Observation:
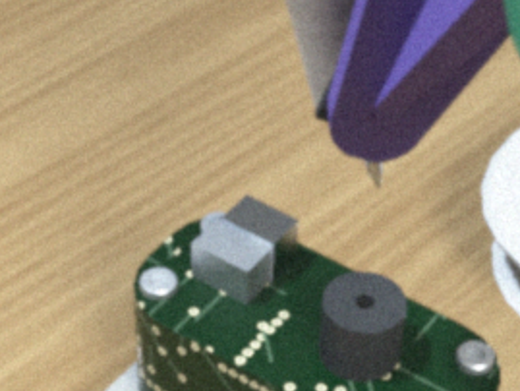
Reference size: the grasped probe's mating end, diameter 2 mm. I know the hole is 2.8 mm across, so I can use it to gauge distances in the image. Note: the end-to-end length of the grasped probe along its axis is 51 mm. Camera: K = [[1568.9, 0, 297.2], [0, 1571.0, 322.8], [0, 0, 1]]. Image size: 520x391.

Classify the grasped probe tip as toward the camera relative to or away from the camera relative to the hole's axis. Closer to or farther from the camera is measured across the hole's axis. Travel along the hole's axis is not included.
toward

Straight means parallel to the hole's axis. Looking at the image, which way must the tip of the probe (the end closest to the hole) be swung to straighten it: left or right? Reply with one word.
left

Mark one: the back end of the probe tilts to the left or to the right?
left

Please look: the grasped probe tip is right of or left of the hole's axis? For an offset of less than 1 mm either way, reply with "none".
none
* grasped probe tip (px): (379, 187)
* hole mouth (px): (364, 301)
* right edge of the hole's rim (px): (374, 302)
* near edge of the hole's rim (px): (364, 308)
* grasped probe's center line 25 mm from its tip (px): (340, 29)
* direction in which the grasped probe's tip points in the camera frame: [0.22, 0.66, 0.72]
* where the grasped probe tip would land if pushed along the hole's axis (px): (364, 318)
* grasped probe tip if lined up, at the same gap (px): (379, 171)
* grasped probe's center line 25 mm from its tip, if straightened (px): (397, 25)
